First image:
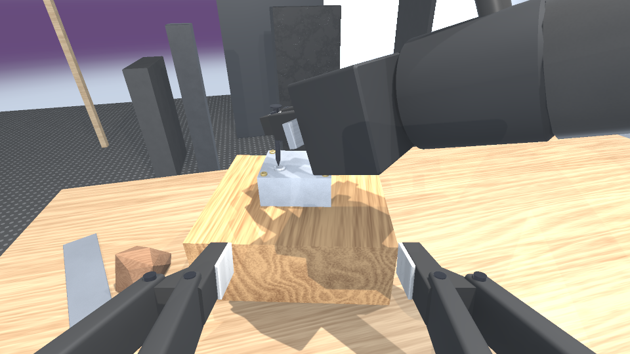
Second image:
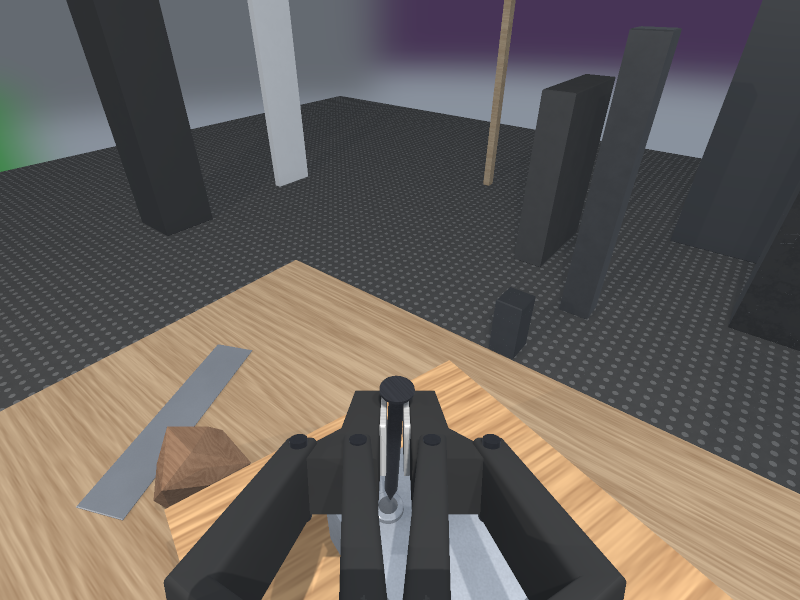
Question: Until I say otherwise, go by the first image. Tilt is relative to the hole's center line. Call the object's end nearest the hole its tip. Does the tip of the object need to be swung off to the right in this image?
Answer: Yes.
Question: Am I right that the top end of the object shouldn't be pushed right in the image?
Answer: Yes
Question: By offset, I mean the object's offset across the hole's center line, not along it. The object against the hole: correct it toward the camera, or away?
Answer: toward the camera
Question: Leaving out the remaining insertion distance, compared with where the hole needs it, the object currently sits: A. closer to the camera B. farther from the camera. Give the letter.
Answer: B
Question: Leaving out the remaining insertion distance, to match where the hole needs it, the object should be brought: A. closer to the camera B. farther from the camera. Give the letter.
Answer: A
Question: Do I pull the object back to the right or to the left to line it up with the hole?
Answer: right
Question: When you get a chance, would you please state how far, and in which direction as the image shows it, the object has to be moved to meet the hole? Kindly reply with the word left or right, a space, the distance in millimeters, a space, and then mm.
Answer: right 1.0 mm
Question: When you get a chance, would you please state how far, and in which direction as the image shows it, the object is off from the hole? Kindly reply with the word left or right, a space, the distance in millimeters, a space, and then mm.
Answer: left 1.0 mm
